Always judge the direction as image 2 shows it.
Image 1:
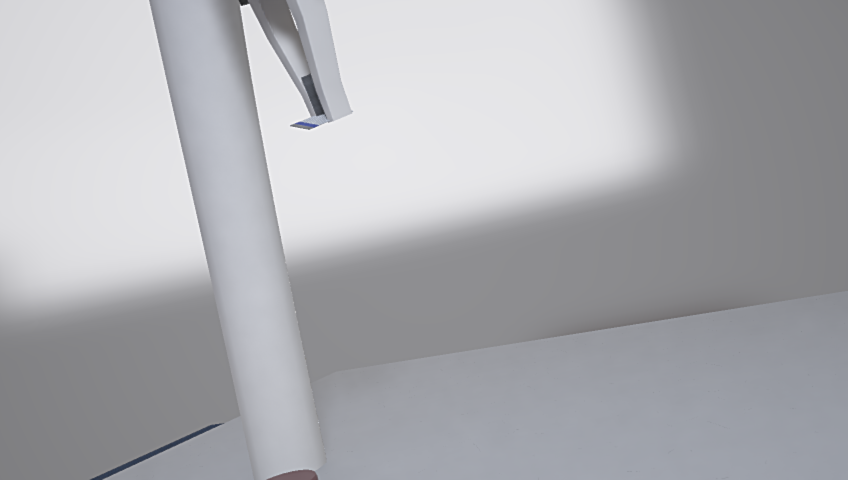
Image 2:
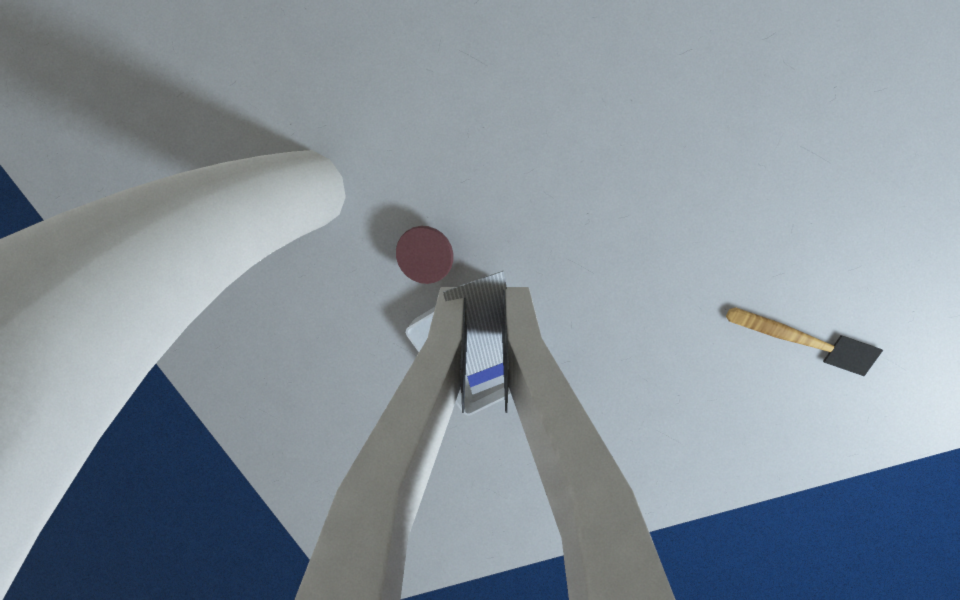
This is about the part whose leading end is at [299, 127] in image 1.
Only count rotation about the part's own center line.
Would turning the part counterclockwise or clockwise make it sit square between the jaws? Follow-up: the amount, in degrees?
Clockwise, 19 deg
